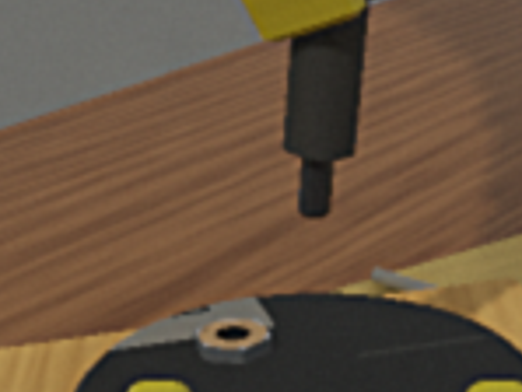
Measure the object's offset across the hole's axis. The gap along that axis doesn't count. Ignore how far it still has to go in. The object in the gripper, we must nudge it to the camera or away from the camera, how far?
To the camera, 7 mm.
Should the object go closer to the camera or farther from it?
Closer
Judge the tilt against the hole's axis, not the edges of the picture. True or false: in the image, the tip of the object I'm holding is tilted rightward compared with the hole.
False
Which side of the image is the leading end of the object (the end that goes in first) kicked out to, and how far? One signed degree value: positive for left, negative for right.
6°
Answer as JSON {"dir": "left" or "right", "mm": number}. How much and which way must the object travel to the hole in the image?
{"dir": "left", "mm": 14}
